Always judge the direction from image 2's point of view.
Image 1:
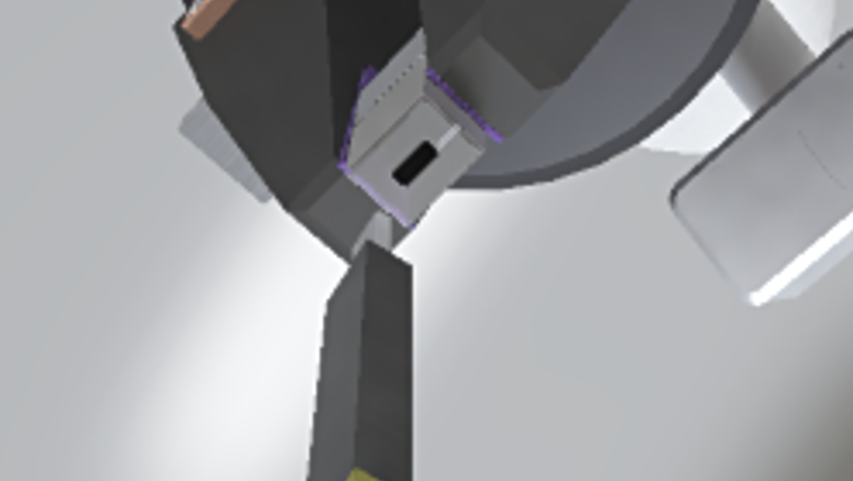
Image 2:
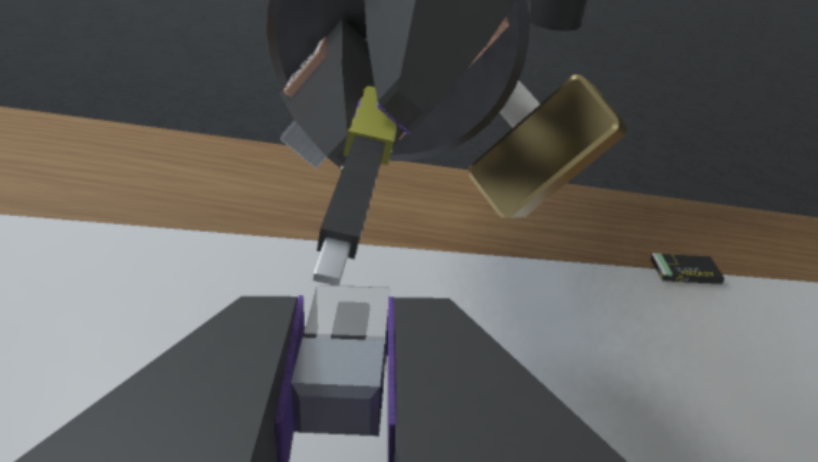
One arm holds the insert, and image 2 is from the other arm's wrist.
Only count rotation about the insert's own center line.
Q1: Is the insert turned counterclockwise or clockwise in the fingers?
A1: Counterclockwise
